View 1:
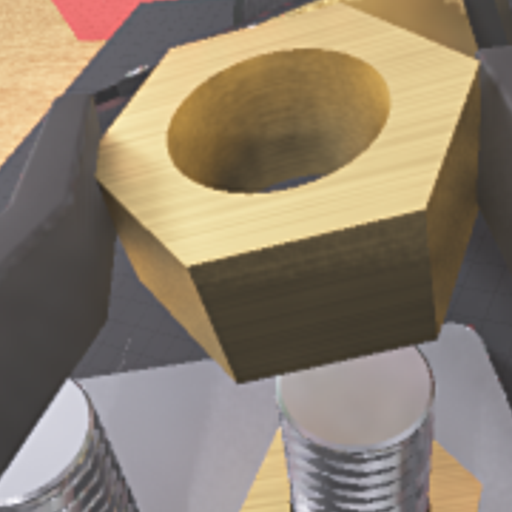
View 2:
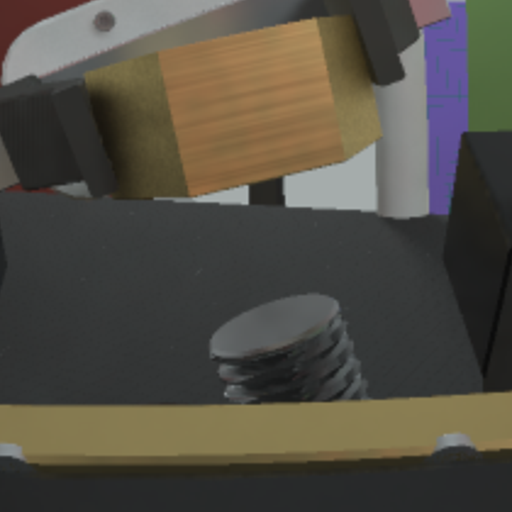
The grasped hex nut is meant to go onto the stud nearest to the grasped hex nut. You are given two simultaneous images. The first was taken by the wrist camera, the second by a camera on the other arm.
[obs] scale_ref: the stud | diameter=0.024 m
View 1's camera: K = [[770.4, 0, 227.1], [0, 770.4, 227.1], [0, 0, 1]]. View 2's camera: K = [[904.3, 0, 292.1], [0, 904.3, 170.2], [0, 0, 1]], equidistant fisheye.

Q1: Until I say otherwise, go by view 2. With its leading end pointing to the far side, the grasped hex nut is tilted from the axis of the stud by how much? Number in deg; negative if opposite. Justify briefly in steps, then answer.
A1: If it were straight, the grasped hex nut would be seen about 81° from end-on
It's seen about 84° from end-on
Its tail end leans 84 - 81 = 3° to the far side, so its leading end points to the near side
Answer: -3
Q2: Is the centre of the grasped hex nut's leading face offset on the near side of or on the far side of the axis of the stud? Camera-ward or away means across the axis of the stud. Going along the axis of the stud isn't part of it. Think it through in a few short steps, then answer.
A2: View 2: leading end at (250, 168), stud at (271, 321)
View 1: leading end at (307, 240), stud at (353, 379)
Let g be the gap along the axis, d the offset away from view 2's camera, and s the offset to the right in view 2
s ≈ 4.8 mm
In view 2 it looks 23.8 mm out along the axis: 0.95 g + 0.32 d - 0.01 s = 23.8
In view 1 it looks 17.3 mm out along the axis: 0.59 g - 0.81 d - 0.07 s = 17.3
Solving: g = 26.0 mm, d = -2.8 mm
Answer: near side
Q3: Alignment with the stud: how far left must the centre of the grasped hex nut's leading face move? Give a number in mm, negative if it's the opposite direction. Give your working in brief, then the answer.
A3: Leading end at (250, 168), stud at (271, 321)
Gap along the axis ≈ 26.1 mm
Pushed straight on, it lands at (301, 317)
Its miss has a component of 29.2 px right
Scale that way ≈ 6.04 px/mm
Offset = 29.2 / 6.04 = 4.8 mm
Answer: 4.8
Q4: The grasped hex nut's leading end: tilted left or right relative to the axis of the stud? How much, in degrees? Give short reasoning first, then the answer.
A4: Leading end at (250, 168)
20 mm back along its center line: (223, 44)
If it were straight, that would be at (209, 48)
The difference has a component of 14.4 px right
At about 6.41 px/mm, that's 14.4 / 6.41 = 2.2 mm
Its tail end leans asin(2.2 / 20) = 6° that way, so its leading end points left
Answer: 6° left
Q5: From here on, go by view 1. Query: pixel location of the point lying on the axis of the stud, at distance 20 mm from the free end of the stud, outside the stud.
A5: (350, 286)
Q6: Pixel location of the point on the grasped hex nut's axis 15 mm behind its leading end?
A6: (284, 151)
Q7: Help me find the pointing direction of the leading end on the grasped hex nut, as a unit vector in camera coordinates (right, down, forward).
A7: [0.24, 0.69, 0.69]
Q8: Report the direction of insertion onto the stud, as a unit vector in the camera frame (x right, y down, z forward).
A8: [0.13, 0.73, 0.67]
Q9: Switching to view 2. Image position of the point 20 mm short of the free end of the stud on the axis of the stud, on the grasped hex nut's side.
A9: (232, 211)
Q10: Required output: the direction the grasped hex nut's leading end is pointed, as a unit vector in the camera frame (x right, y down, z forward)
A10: [0.21, 0.97, 0.12]
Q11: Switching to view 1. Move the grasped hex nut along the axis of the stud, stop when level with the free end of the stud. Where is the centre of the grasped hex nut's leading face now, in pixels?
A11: (318, 366)
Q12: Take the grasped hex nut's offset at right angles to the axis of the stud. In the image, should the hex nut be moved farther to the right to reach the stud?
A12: Yes
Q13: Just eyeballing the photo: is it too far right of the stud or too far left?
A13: It's too far left.
